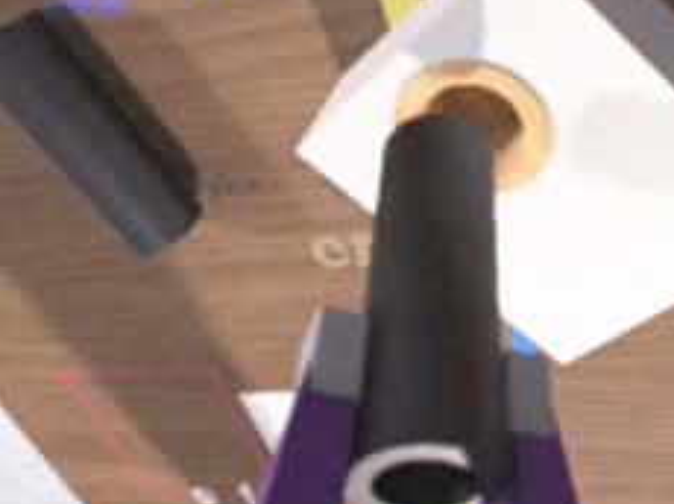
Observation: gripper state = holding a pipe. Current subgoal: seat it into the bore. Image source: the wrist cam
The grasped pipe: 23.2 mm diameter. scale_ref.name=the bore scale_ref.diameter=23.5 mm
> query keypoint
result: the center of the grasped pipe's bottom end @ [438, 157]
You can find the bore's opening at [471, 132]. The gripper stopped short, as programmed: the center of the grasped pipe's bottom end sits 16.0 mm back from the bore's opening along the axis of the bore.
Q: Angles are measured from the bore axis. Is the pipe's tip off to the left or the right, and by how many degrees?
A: The left, 12°
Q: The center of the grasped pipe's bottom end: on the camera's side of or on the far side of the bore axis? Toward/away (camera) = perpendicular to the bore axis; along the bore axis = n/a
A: Camera's side
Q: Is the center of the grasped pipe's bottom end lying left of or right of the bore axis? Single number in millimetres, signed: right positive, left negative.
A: -4.7
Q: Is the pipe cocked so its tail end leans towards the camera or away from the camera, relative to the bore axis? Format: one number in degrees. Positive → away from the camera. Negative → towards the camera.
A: 0
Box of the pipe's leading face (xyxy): [381, 112, 494, 198]
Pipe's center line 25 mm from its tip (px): [435, 245]
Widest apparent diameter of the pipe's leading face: 113 px
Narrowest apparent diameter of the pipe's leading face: 86 px
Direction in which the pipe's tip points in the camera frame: [-0.04, -0.66, 0.75]
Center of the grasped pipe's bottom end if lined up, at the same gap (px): [455, 176]
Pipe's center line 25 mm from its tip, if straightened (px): [406, 237]
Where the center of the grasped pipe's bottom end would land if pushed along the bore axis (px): [455, 114]
